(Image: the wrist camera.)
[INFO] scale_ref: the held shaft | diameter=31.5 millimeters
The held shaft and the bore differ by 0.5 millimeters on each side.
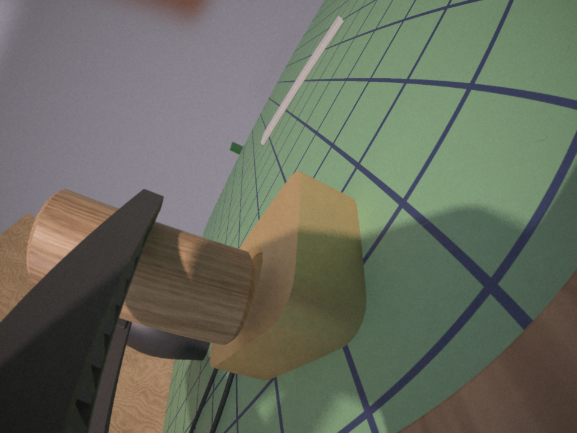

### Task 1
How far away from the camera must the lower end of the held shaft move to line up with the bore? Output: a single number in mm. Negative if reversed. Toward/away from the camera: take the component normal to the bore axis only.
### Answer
+18.5

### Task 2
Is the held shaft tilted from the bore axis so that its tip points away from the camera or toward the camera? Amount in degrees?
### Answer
Away, 2 deg

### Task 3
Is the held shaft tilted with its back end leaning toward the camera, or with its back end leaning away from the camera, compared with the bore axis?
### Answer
Toward

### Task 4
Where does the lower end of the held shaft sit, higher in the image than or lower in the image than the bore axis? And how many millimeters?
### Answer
Lower, 3.7 mm

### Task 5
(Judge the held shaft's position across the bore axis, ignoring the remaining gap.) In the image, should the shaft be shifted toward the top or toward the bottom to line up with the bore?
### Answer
Toward the top

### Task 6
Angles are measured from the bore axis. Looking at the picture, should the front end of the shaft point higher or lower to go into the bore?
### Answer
lower

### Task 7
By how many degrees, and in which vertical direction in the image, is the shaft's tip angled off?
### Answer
5° up
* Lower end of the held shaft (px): (238, 299)
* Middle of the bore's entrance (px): (242, 289)
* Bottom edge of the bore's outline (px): (228, 328)
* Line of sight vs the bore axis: 76 deg
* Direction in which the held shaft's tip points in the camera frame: [0.88, 0.32, 0.34]

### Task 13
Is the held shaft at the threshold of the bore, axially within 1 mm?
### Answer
No
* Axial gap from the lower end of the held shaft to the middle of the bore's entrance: 4.8 mm
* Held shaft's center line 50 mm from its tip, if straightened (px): (93, 240)
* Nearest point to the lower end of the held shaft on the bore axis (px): (230, 285)
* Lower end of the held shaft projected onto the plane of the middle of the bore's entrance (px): (251, 303)
